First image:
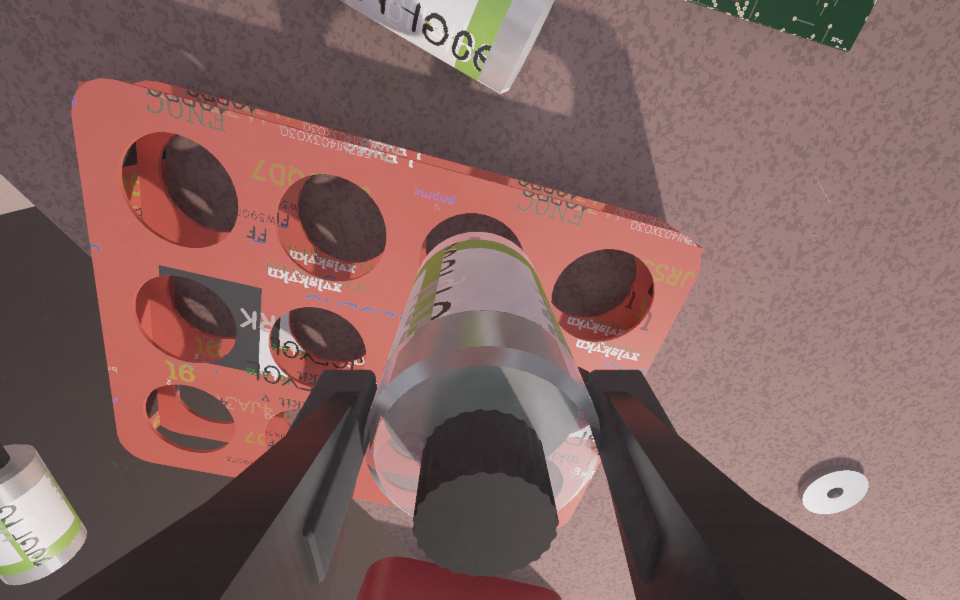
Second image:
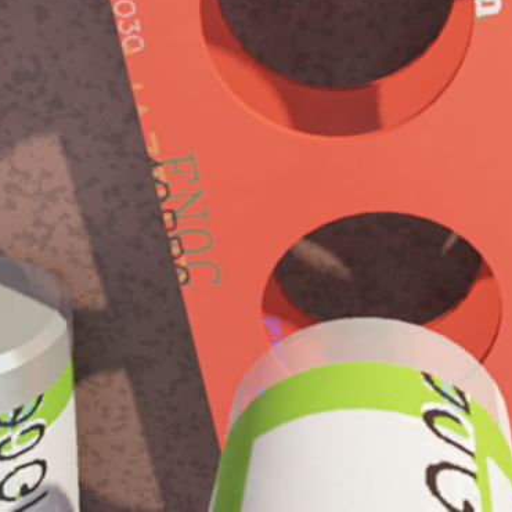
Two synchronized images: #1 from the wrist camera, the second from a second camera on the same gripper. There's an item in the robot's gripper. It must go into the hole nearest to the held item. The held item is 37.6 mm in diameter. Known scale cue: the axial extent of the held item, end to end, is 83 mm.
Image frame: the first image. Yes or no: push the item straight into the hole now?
No. Swing the item's back end 3° to the far side, pivoting on its leading end. Shift the item 2 mm left and 2 mm to the far side. Then push it straight in.
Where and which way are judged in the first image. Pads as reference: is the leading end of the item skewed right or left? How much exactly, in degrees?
1° left
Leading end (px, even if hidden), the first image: (476, 289)
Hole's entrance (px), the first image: (471, 265)
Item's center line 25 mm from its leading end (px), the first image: (478, 325)
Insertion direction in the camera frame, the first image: [0.00, -0.43, 0.90]
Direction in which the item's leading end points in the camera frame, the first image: [-0.03, -0.39, 0.92]
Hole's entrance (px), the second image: (380, 316)
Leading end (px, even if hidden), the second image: (369, 422)
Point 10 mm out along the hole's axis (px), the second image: (383, 355)
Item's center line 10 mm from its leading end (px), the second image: (367, 477)
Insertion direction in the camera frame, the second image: [0.01, -0.40, 0.92]
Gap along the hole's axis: 26 mm
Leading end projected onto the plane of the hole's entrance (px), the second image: (364, 309)
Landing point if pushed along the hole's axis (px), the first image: (477, 260)
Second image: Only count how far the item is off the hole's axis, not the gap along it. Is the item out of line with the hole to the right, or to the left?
left
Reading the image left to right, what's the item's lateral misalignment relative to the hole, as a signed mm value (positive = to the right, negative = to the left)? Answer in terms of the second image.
-3 mm
